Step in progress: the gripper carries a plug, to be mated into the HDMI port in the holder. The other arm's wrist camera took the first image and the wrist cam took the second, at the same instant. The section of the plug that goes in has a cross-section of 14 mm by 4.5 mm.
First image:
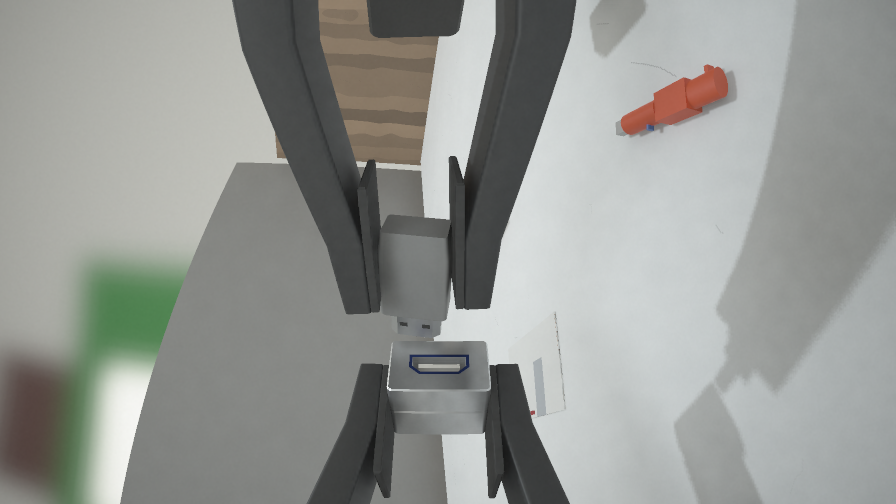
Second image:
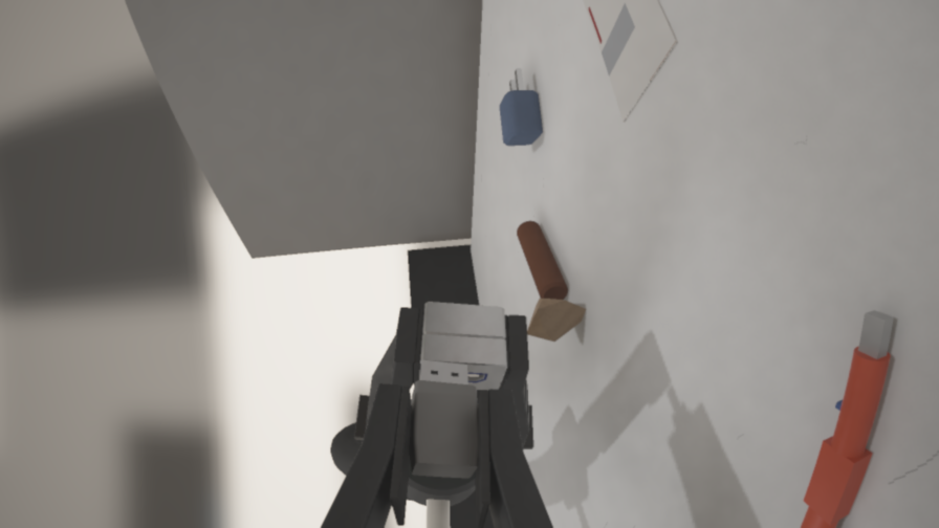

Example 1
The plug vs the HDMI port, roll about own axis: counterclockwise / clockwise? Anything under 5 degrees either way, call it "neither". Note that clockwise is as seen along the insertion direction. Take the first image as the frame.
Clockwise

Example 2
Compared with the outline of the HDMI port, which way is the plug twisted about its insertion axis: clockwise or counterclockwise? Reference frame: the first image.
It's twisted clockwise.

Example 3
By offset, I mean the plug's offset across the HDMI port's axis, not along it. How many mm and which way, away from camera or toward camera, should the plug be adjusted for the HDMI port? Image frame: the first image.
10.7 mm toward the camera.

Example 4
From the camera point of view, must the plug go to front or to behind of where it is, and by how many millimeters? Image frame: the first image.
To front, 10.7 mm

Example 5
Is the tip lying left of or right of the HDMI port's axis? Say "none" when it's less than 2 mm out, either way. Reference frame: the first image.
Left

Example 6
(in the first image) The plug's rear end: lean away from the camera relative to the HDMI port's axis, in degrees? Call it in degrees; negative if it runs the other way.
4
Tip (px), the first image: (416, 331)
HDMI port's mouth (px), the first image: (439, 364)
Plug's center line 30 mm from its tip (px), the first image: (416, 240)
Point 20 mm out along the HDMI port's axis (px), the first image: (438, 311)
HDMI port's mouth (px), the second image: (461, 377)
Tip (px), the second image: (443, 365)
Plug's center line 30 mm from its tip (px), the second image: (443, 456)
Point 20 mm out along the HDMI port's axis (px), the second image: (460, 433)
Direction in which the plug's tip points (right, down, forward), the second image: [-0.03, -0.68, 0.73]
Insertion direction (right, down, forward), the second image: [0.01, -0.73, 0.68]
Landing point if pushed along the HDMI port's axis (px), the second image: (443, 359)
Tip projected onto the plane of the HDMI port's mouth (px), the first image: (416, 336)
